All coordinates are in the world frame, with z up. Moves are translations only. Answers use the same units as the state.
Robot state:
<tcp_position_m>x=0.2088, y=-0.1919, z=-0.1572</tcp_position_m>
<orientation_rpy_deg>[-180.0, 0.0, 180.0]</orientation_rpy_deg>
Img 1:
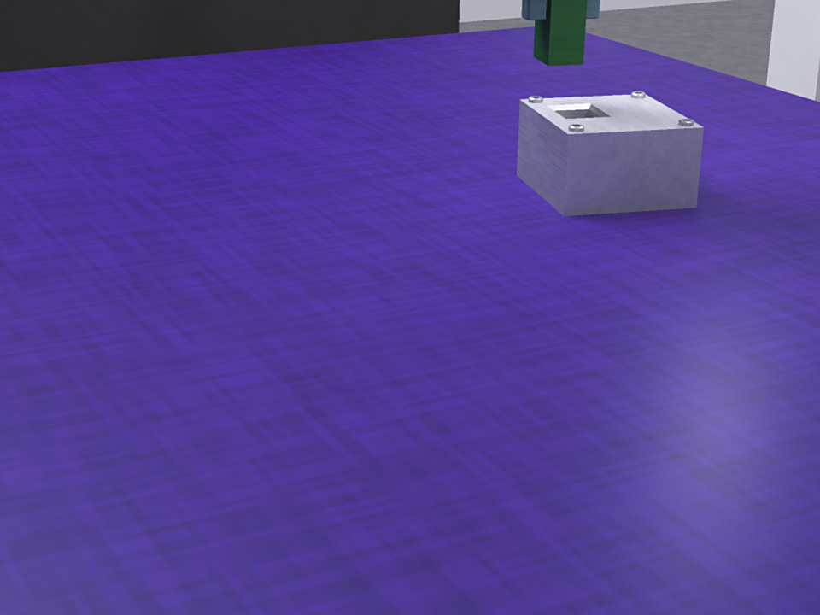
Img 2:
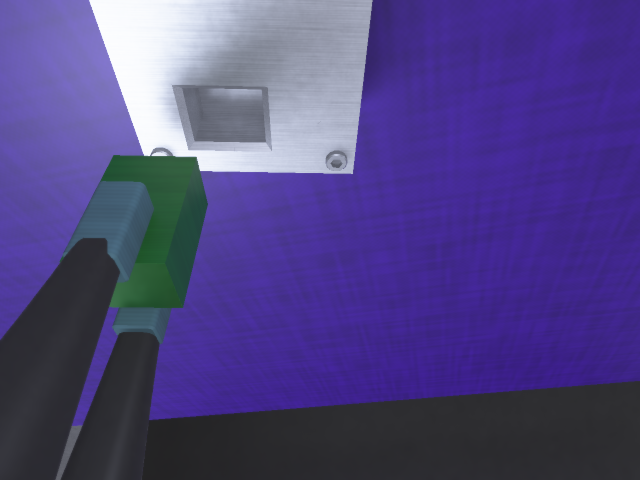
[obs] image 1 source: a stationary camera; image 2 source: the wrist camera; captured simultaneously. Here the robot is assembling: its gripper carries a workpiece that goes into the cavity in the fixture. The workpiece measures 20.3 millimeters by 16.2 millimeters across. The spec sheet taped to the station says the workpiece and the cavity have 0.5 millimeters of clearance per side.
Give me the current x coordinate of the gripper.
0.2088
